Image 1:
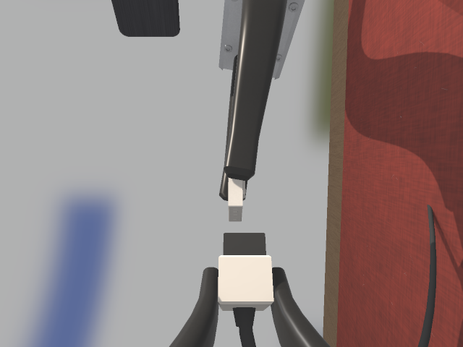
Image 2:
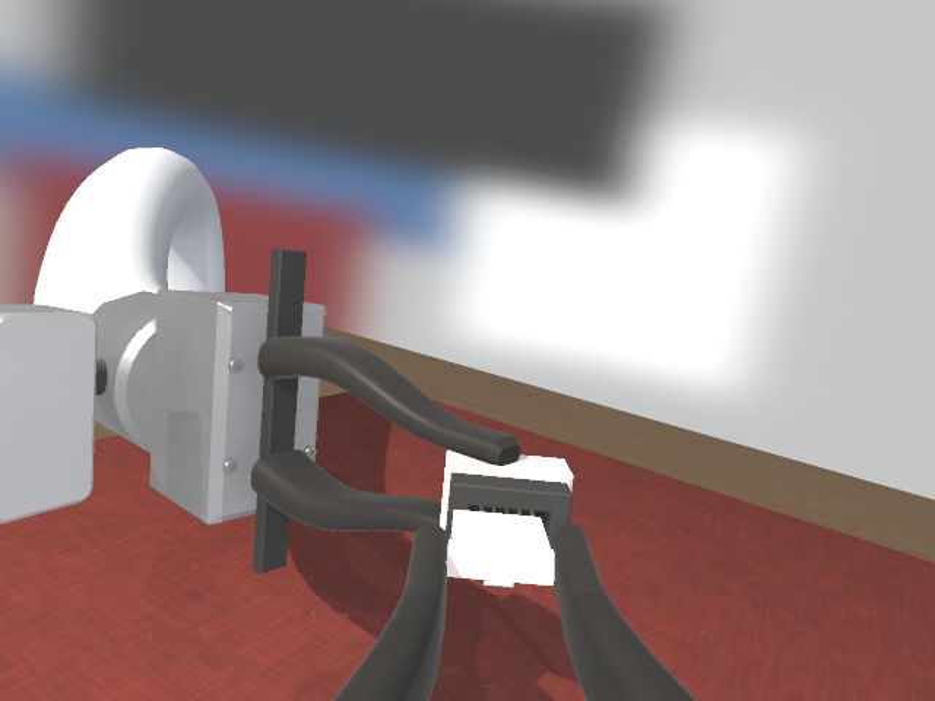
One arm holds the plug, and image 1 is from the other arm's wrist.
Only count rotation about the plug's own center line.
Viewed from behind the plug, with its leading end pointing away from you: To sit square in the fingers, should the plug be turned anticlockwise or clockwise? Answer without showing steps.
anticlockwise
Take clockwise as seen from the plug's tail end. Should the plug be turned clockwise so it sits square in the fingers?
no
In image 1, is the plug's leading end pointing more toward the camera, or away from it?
toward
